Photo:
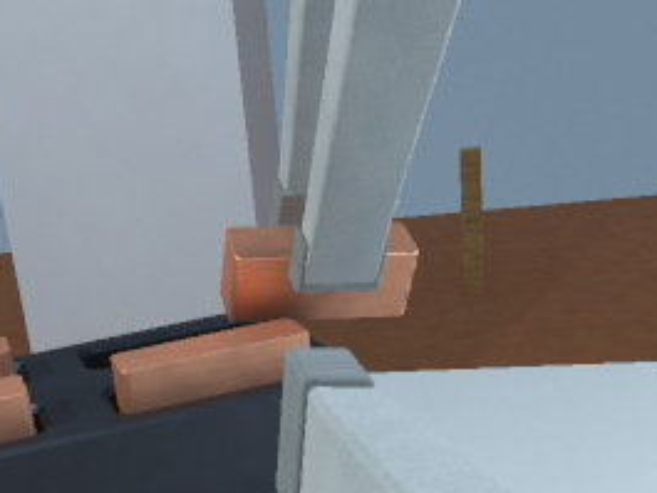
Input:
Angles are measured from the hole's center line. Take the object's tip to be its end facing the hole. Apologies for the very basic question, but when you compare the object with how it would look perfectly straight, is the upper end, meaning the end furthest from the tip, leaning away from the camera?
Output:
No

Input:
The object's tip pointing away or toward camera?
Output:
away

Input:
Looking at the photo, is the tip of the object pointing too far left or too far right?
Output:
It's pointing too far left.

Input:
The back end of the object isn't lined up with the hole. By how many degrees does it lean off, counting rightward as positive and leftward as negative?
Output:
+11°

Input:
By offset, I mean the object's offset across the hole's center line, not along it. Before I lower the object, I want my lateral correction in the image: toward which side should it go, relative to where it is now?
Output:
The left.

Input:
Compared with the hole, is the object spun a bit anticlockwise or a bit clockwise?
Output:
clockwise

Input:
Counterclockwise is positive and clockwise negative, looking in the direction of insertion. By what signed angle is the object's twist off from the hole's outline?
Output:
-7°

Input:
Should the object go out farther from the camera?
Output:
Yes

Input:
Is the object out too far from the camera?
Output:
No
